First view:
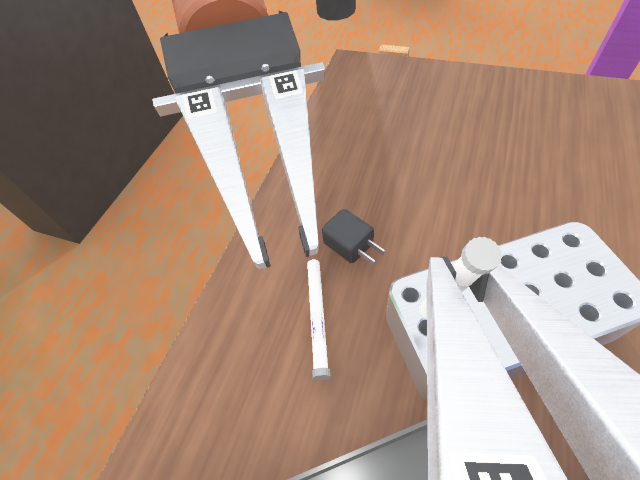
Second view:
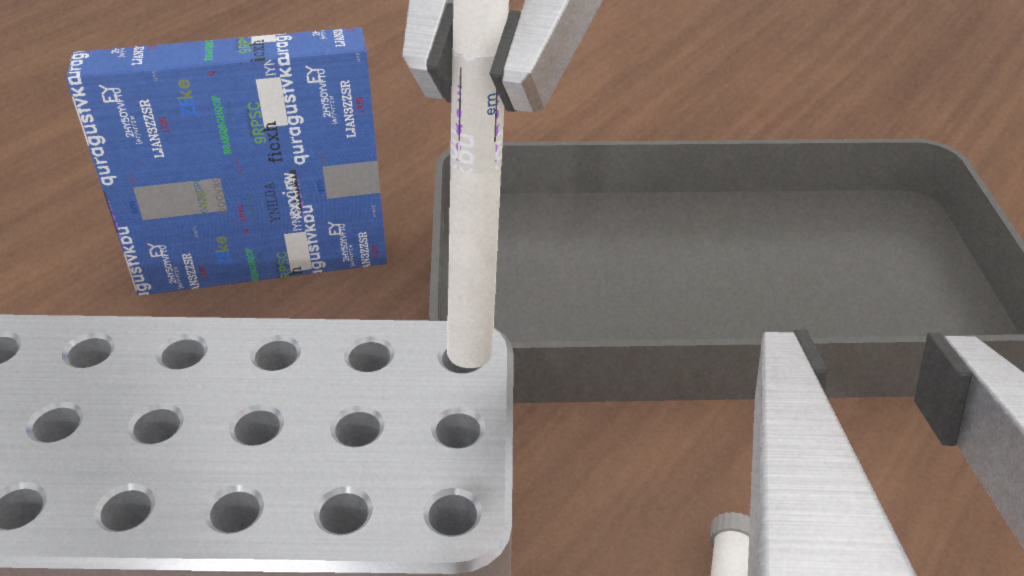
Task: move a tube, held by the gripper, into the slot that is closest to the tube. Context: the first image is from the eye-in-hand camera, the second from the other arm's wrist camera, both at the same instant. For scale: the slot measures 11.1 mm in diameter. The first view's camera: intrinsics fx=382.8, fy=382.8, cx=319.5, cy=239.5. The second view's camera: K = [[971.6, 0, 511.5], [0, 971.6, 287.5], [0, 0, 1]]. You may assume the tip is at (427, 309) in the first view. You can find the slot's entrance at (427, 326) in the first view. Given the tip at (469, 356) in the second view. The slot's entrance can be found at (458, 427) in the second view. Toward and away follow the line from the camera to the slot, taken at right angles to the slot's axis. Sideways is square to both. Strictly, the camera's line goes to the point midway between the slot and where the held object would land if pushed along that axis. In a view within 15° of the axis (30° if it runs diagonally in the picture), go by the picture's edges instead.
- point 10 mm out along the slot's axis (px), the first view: (430, 320)
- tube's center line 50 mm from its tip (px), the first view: (450, 286)
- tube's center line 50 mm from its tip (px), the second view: (476, 149)
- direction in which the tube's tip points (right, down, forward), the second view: [-0.05, 0.87, 0.49]
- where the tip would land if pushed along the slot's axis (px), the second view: (471, 432)
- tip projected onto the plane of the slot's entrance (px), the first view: (421, 326)

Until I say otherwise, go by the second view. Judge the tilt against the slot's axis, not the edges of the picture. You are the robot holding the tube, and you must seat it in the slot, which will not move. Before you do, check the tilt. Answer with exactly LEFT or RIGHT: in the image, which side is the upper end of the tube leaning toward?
RIGHT

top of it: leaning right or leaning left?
right

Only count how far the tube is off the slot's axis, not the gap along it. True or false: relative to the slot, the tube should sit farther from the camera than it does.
True

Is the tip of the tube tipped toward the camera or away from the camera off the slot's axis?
toward

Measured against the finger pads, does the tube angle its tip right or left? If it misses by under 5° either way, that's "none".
none

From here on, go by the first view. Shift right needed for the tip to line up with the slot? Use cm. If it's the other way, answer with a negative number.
+0.33

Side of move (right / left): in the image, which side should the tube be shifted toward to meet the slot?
Right
